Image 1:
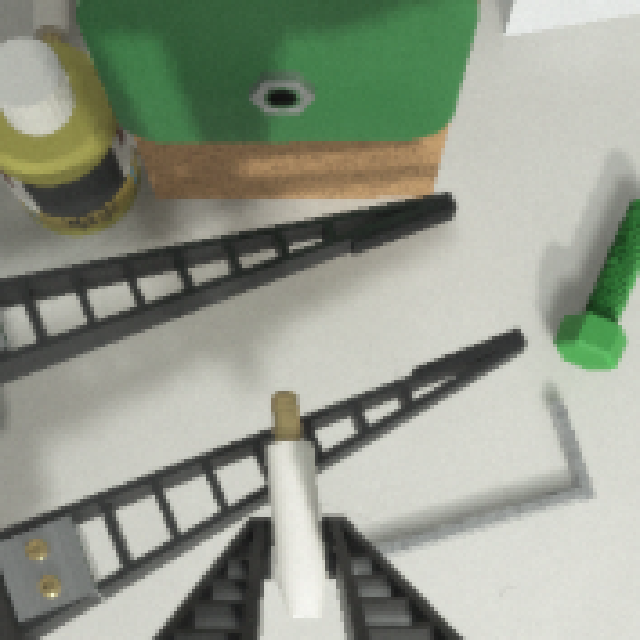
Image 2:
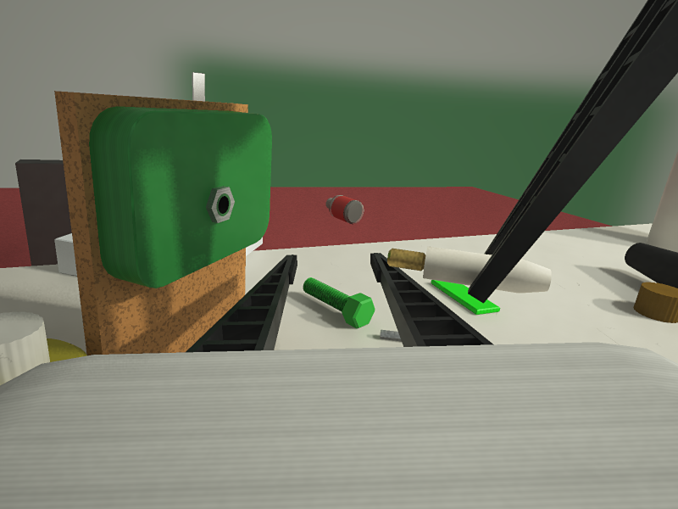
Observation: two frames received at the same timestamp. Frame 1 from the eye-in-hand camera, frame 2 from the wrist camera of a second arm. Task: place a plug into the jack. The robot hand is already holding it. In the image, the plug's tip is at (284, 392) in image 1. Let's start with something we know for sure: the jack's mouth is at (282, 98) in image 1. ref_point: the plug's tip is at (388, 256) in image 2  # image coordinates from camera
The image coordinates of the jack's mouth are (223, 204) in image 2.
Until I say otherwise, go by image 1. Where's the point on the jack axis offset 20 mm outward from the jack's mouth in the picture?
(282, 193)
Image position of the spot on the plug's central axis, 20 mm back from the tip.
(293, 491)
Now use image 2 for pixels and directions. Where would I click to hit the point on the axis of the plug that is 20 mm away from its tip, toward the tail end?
(456, 266)
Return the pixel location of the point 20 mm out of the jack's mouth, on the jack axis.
(275, 214)
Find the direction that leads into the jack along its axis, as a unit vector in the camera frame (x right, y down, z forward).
[-0.93, -0.19, 0.32]
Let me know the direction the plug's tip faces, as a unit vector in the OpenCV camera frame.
[-0.96, -0.14, 0.24]
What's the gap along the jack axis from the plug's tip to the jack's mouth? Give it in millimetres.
59 mm
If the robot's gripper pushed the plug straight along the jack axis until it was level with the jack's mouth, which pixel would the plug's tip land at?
(224, 223)
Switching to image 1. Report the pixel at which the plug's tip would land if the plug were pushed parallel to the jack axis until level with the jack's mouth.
(285, 116)
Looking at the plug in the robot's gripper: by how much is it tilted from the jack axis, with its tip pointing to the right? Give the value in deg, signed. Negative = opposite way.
-6
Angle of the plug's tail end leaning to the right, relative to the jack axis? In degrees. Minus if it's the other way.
6
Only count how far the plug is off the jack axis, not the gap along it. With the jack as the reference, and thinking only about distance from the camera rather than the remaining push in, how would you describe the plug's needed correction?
Closer to the camera
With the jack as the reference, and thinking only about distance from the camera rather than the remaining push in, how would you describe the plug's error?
Further from the camera than the target
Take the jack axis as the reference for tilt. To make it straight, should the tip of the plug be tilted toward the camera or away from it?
The tip should be tilted 2° toward the camera.
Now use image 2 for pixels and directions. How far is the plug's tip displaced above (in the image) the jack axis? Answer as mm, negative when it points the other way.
-6
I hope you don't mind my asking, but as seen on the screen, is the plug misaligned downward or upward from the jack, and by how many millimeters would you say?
Downward, 6 mm
